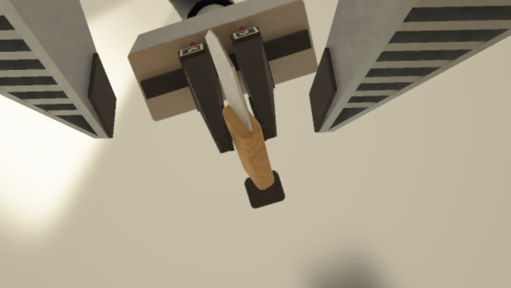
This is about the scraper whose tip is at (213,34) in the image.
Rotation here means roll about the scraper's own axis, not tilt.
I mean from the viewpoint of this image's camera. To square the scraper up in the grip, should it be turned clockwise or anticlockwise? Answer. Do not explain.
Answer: Clockwise

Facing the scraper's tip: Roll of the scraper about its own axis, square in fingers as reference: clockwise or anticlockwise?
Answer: Anticlockwise

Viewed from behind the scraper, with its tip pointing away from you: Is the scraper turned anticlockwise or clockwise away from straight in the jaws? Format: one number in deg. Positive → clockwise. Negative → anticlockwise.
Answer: +18

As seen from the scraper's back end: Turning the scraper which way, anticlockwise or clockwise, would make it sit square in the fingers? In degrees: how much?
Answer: Anticlockwise, 18°
